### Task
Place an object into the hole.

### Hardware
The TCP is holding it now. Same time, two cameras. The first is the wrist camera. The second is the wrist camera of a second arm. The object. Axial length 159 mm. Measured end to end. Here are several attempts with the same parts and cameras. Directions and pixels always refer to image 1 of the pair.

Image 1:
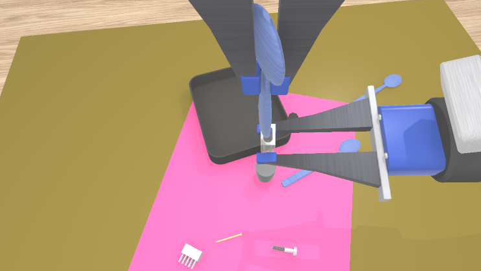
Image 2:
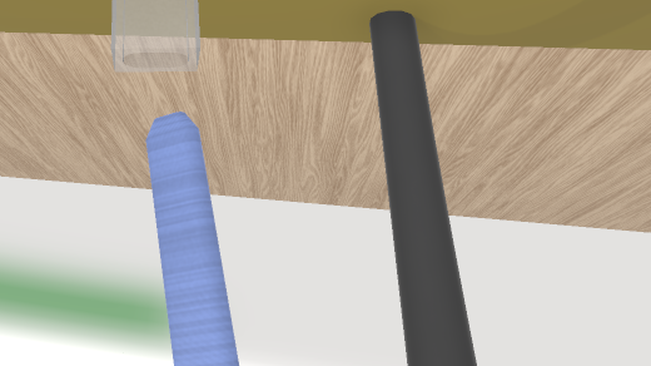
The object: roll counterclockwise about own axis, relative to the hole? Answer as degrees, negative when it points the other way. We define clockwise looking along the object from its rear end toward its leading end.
+27
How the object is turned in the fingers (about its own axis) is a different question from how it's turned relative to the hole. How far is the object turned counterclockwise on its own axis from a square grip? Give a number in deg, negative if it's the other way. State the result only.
+27
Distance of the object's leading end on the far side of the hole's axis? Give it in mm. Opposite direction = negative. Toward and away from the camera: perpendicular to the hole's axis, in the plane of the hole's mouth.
-2.8
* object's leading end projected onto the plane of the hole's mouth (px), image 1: [264, 137]
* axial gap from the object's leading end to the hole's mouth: 12.0 mm

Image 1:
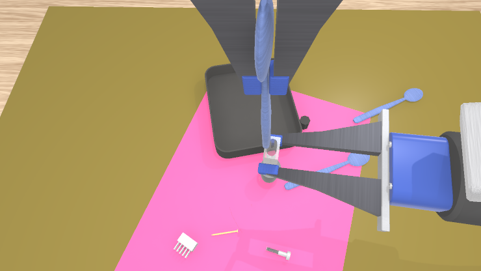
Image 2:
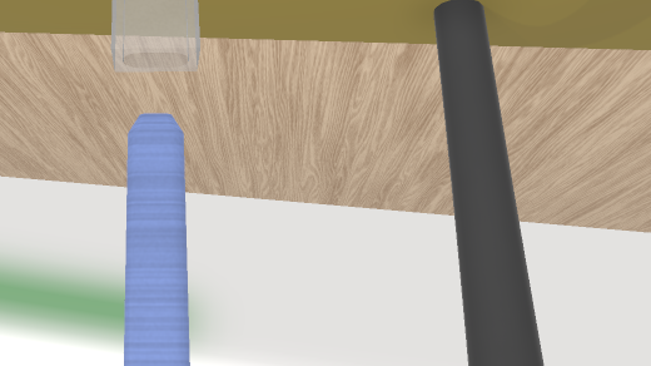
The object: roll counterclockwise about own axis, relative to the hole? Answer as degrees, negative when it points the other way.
-1
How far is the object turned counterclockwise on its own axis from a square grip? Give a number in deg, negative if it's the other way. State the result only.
-8
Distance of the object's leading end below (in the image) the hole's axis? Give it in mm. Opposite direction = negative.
-0.8
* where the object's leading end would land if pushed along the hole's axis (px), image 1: [266, 146]
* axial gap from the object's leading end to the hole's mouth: 11.1 mm
